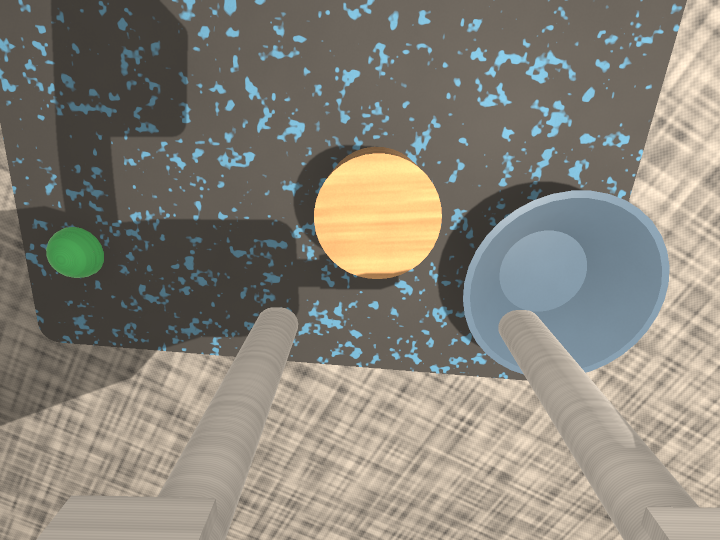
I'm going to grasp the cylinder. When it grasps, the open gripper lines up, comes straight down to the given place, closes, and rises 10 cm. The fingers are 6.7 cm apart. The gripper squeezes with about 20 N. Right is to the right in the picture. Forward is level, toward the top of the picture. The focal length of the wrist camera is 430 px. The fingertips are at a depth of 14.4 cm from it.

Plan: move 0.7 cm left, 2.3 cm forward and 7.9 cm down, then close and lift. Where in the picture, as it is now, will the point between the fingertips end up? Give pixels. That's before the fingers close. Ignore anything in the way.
(374, 209)

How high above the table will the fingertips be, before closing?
2.6 cm

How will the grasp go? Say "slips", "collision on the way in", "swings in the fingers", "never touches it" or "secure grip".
secure grip

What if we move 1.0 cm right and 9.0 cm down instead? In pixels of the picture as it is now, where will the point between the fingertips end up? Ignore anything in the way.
(406, 249)

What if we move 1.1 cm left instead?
(365, 324)

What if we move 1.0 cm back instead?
(397, 350)

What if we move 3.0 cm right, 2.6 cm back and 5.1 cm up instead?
(531, 515)

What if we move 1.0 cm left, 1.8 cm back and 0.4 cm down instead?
(366, 363)

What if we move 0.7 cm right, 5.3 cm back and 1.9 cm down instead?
(407, 417)

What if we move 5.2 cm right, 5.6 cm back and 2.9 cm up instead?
(565, 531)

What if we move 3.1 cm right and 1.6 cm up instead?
(505, 349)
